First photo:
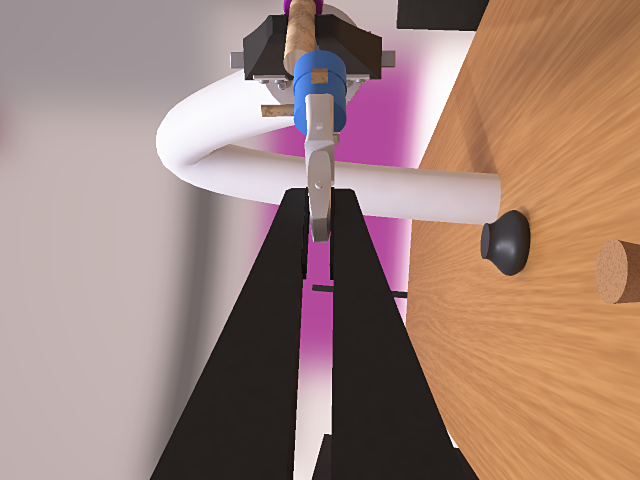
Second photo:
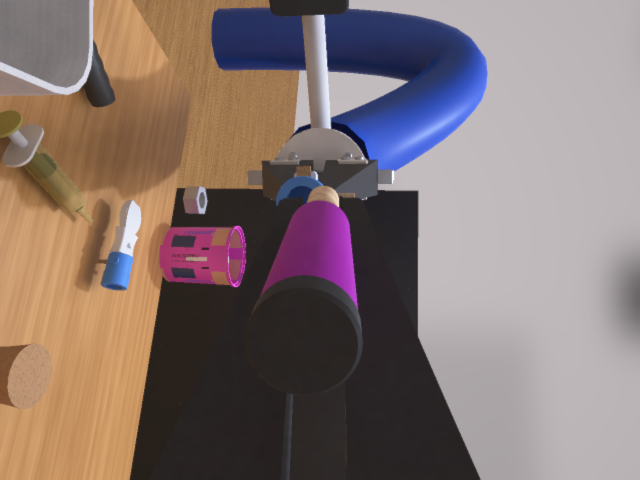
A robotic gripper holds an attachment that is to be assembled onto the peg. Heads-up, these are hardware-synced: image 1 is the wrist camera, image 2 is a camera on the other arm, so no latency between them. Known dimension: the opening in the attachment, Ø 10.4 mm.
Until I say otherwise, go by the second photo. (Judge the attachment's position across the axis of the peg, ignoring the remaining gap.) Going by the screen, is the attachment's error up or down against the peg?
The error is down on the screen.
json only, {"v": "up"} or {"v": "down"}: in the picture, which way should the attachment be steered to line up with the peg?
{"v": "up"}
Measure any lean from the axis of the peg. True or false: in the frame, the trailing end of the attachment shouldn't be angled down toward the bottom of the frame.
True
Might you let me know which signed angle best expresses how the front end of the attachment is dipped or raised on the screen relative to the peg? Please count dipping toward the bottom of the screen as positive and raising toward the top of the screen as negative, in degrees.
-7°
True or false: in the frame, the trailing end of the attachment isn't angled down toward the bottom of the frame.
False
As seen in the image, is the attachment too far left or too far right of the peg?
Too far left
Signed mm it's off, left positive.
6.9 mm
